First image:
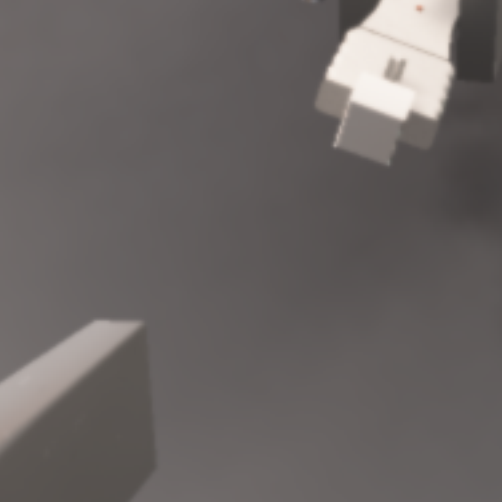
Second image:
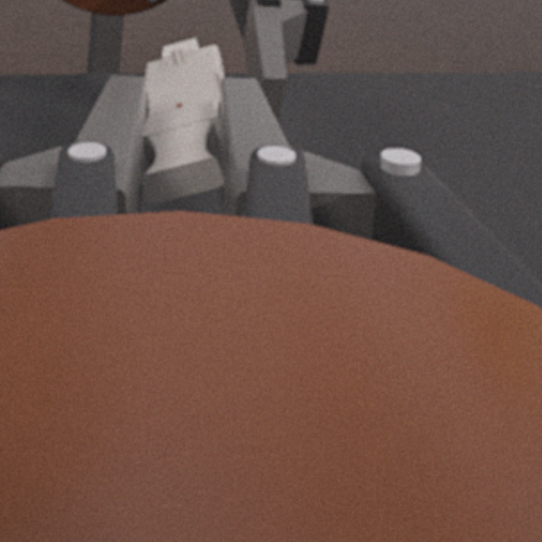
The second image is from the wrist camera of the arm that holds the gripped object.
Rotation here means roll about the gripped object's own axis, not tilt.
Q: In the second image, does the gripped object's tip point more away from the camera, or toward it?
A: Away
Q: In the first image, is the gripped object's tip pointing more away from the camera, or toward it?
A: Toward
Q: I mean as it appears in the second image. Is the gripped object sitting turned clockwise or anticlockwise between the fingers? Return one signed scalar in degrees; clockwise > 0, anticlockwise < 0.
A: -17
